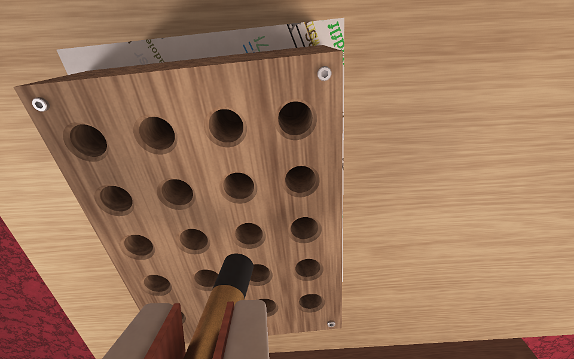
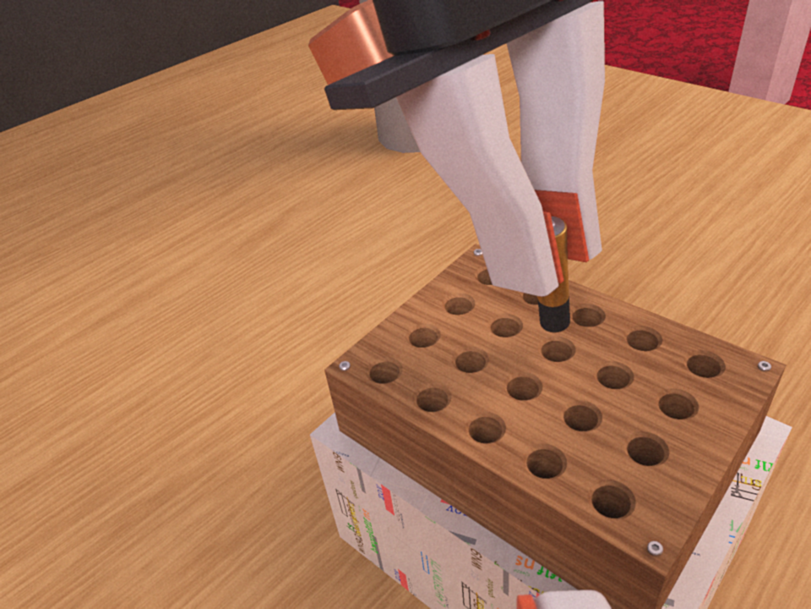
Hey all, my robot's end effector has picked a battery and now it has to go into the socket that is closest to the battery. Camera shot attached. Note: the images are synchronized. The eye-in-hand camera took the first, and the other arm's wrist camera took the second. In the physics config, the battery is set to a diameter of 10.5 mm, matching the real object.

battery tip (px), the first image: (239, 263)
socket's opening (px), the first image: (248, 236)
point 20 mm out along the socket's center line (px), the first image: (243, 275)
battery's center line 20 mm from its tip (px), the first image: (221, 315)
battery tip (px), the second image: (554, 322)
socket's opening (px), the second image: (556, 348)
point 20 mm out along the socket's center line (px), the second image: (559, 307)
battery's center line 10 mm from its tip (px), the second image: (553, 302)
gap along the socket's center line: 14.7 mm
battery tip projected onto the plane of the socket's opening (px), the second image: (552, 351)
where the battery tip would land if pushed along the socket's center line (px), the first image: (243, 236)
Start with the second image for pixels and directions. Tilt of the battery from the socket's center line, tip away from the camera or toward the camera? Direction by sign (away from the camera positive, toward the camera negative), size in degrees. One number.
7
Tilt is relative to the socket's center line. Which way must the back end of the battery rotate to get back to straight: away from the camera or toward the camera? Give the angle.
Away from the camera, 7°
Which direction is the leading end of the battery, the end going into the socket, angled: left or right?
right
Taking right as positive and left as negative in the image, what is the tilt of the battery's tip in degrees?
5°
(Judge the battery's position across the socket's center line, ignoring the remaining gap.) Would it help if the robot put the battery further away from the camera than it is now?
Yes
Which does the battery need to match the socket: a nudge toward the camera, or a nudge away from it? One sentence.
It needs a nudge away from the camera.
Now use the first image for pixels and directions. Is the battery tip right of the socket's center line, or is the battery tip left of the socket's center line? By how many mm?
2.2 mm left
